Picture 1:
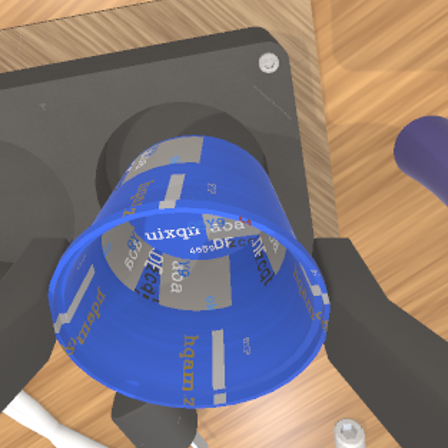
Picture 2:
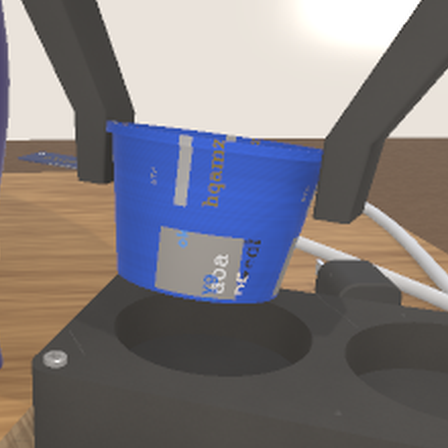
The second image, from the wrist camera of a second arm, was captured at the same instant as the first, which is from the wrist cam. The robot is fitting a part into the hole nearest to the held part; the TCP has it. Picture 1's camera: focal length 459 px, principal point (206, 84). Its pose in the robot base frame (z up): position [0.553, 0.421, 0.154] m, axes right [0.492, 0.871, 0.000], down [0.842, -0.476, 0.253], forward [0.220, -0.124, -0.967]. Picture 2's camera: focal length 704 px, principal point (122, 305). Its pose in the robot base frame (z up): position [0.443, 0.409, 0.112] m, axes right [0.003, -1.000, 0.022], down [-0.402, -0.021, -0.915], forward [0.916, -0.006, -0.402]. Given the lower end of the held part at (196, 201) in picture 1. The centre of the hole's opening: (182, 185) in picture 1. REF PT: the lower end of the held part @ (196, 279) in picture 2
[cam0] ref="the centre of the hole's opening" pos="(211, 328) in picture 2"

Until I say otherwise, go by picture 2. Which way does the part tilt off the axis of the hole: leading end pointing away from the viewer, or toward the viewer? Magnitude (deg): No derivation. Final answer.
8 degrees toward
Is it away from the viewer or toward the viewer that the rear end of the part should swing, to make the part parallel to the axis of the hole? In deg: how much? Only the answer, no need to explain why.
8 degrees toward
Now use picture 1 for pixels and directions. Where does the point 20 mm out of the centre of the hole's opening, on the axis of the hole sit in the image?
(178, 224)
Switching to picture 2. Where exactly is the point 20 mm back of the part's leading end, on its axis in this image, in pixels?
(210, 197)
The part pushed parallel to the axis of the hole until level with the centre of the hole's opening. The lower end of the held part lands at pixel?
(193, 327)
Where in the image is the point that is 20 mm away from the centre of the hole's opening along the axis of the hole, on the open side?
(218, 252)
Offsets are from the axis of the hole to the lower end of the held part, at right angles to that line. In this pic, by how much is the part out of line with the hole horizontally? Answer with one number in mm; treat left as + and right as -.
+5 mm
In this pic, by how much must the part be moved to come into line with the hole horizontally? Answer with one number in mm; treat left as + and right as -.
-5 mm
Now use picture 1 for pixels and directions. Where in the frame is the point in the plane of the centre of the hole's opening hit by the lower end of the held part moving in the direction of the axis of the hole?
(197, 179)
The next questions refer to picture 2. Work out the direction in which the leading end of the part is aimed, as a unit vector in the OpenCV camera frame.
[-0.13, 0.95, 0.27]
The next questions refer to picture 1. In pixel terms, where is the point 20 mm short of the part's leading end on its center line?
(192, 262)
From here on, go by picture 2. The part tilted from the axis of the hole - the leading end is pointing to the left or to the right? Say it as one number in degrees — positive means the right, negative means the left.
-5
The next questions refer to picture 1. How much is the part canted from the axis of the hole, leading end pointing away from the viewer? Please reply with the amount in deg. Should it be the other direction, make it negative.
-10
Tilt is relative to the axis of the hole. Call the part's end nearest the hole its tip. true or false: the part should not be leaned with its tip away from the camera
false
